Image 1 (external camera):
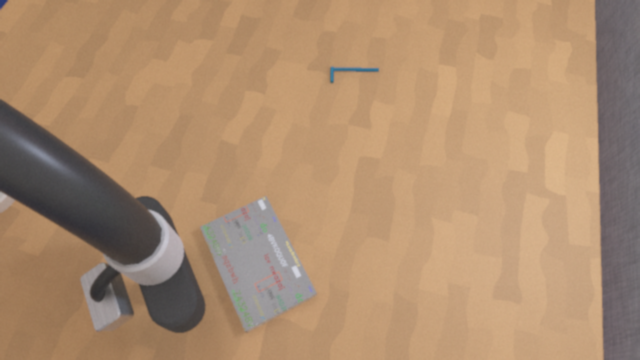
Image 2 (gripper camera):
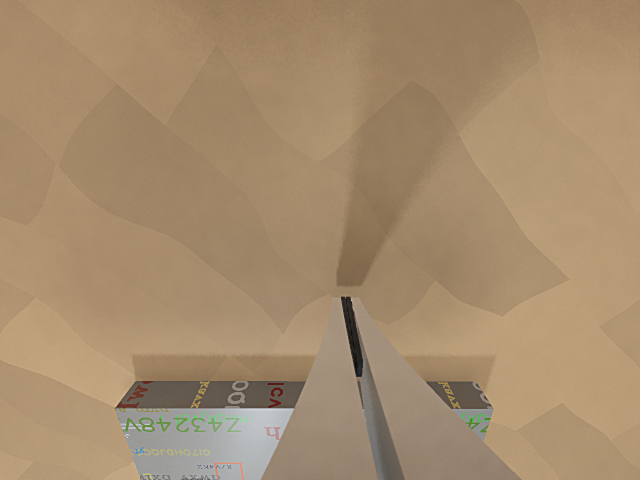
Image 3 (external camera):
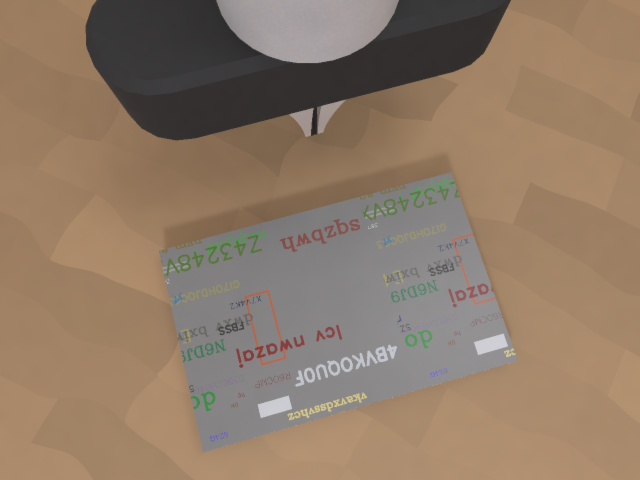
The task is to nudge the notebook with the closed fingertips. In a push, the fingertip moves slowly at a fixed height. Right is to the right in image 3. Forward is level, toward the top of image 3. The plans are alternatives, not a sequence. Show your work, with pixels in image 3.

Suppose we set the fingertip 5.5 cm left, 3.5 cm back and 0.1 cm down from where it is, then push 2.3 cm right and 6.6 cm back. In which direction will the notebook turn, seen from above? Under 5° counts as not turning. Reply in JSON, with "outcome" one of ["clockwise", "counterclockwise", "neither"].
Center of mass: (333, 306)
Path: (208, 193) to (247, 319)
Looking along the push, its line passes 4.3 cm right of the center of mass.
Pushing on the right turns it counterclockwise.
Answer: {"outcome": "counterclockwise"}

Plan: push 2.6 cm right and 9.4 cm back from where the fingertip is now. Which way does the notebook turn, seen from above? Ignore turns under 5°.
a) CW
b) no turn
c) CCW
Center of mass: (333, 306)
Path: (312, 130) to (365, 305)
Looking along the push, its line passes 1.5 cm left of the center of mass.
Pushing on the left turns it clockwise.
Answer: a
